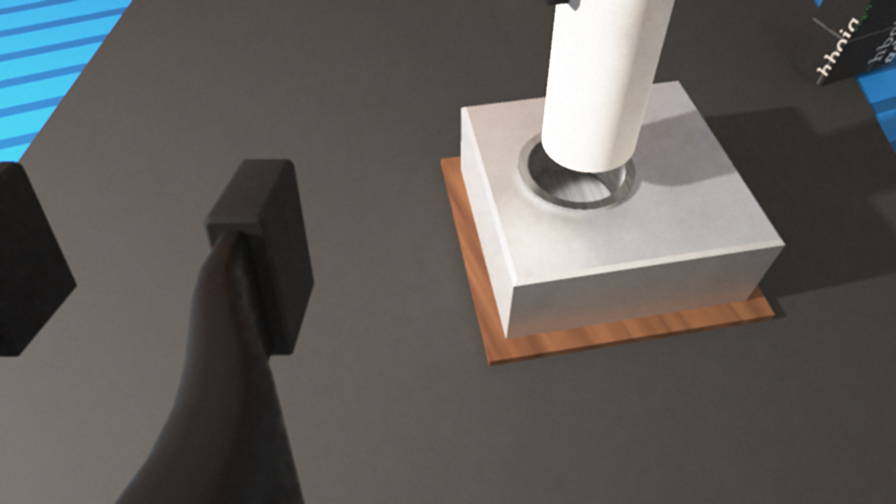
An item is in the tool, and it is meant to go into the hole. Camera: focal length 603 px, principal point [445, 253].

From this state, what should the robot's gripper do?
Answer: Swing the item's top 2 degrees right, pivoting on its tip. Move the item 2.3 mm left and 2.5 mm away from the camera. Then slide it straight in.
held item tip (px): [588, 140]
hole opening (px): [576, 165]
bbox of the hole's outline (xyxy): [527, 133, 625, 201]
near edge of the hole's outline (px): [567, 200]
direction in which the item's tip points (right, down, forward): [0.04, 0.62, 0.78]

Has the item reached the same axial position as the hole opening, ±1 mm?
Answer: no
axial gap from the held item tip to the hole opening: 16.0 mm
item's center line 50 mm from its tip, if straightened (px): [617, 16]
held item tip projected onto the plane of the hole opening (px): [580, 171]
